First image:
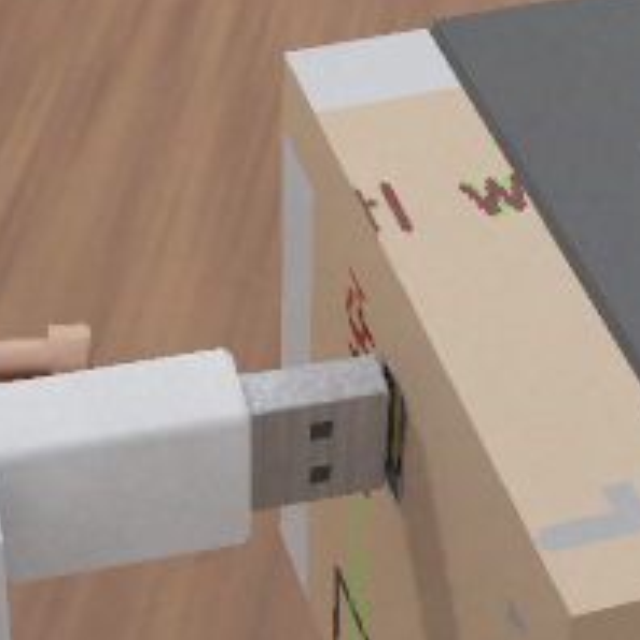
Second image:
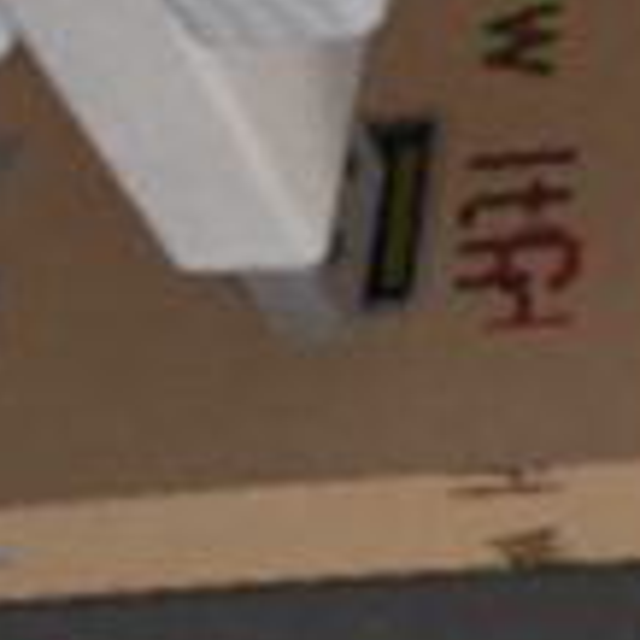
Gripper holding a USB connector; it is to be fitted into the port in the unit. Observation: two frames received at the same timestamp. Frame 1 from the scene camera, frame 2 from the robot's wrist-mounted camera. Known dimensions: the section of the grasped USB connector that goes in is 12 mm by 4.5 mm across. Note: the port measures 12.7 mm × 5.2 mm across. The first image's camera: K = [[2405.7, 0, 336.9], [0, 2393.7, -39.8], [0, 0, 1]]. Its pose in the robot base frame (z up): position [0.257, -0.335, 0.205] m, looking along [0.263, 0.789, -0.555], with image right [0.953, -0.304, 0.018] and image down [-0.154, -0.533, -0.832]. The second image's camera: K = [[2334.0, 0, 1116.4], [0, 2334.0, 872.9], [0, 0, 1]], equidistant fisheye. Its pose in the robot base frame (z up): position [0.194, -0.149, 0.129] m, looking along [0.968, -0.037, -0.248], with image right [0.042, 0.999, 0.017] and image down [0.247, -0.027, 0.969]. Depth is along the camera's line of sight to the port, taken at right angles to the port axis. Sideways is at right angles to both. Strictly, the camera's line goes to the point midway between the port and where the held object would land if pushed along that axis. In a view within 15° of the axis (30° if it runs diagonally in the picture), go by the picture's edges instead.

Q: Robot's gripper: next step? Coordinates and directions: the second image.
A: Swing the USB connector's rear end 2.9 degrees to the left, pivoting on its tip. Roll it 2.1 degrees anticlockwise, as seen from its rear end. Move the USB connector 0.39 cm to the right and 0.20 cm away from the viewer. Then slide it straight in.
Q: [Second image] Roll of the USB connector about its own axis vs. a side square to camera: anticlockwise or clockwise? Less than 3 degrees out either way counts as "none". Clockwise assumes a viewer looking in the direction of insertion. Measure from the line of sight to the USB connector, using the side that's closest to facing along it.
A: clockwise
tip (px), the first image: (380, 421)
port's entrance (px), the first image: (391, 433)
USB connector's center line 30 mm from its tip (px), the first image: (22, 482)
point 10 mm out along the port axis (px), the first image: (279, 458)
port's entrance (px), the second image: (383, 211)
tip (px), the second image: (334, 256)
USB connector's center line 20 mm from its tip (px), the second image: (228, 69)
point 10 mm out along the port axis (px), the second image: (328, 123)
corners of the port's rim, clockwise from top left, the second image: (355, 126), (436, 117), (413, 300), (330, 308)
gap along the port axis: 0.18 cm
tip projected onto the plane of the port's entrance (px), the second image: (344, 270)
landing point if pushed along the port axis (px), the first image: (400, 417)
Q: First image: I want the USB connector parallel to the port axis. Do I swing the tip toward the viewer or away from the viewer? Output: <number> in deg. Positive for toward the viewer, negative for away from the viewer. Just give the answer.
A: -2.4
